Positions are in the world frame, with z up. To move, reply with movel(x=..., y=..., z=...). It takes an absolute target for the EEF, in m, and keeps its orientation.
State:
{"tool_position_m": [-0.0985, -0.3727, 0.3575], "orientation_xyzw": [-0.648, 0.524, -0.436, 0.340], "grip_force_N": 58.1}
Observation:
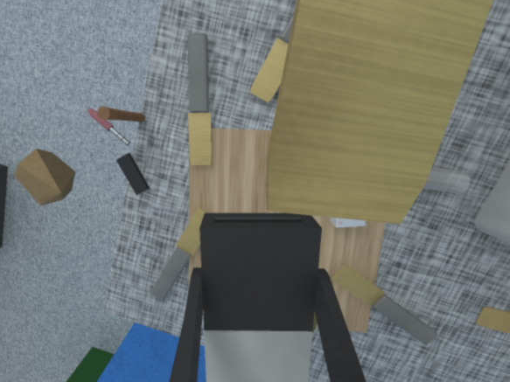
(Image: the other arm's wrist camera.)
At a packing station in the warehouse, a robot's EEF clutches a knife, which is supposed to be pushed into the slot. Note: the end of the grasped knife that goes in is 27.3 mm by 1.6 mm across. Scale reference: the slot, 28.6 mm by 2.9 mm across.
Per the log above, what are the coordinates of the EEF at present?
[-0.0985, -0.3727, 0.3575]
